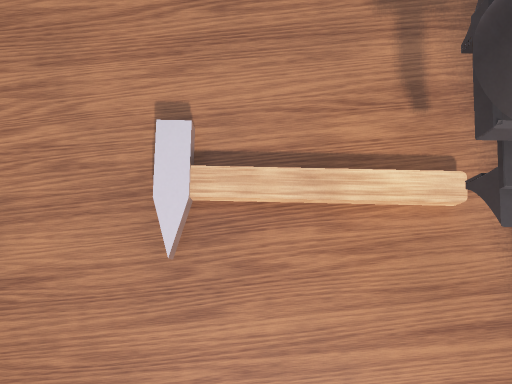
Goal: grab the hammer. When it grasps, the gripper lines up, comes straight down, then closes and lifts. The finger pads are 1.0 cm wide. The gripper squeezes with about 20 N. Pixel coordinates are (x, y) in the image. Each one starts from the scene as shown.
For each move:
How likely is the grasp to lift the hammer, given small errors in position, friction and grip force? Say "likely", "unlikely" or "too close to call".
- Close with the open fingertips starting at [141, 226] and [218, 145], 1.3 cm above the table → too close to call
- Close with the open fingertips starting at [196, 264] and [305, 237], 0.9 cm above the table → unlikely
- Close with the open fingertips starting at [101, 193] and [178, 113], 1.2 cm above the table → unlikely
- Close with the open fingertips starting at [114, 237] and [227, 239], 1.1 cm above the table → likely
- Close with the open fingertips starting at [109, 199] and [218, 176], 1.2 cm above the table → unlikely
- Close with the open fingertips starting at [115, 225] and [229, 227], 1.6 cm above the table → likely
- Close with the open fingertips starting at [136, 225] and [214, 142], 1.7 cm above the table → likely
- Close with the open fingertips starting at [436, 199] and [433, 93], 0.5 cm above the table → unlikely
